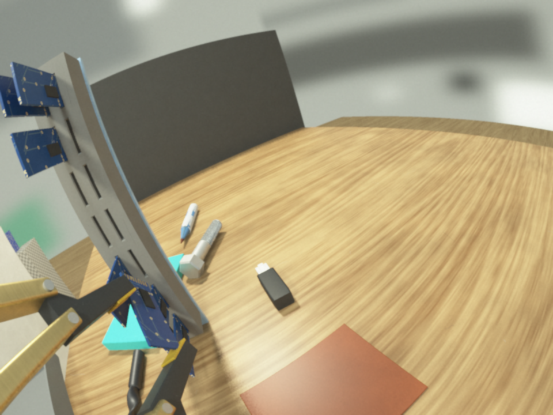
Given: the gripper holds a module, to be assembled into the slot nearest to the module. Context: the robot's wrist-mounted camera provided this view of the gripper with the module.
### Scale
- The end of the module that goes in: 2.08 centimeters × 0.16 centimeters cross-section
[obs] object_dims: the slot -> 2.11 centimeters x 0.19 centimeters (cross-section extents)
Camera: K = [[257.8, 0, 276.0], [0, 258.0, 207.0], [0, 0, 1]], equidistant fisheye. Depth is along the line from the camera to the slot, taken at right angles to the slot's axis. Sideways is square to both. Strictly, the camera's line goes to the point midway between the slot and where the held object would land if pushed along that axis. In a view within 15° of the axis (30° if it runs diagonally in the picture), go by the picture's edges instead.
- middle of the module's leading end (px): [133, 278]
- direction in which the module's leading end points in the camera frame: [-0.63, -0.49, 0.60]
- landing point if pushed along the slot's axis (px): [136, 264]
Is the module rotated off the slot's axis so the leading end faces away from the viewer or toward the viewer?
toward
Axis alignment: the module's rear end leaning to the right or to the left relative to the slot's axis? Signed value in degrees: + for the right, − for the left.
25
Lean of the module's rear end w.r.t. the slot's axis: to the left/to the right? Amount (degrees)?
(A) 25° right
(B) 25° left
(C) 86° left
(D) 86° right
A
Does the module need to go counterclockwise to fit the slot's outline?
No
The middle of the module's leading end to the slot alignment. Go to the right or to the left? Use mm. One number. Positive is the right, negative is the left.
0.7
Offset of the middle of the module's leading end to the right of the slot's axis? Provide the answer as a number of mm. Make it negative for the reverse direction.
-0.7
